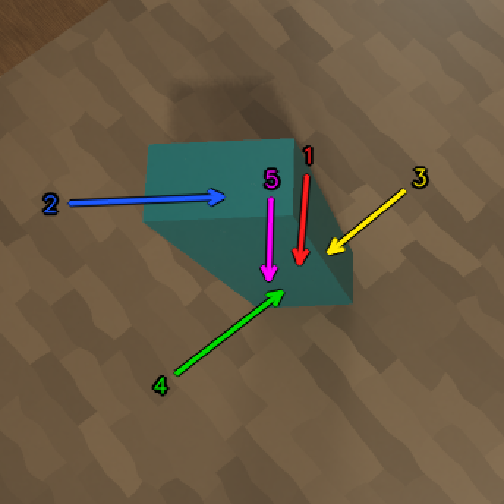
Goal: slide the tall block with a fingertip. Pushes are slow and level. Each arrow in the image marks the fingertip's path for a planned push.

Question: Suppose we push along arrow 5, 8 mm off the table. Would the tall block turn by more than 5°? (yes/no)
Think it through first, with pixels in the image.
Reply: The push goes from (270, 199) to (268, 279).
In the image, it goes mostly down.
The center of mass is at (272, 240). Projected to the push's height, it's at (302, 275).
The push's line passes left of the center of mass.
Pushing down, left of the center of mass, turns it counterclockwise.
Answer: yes
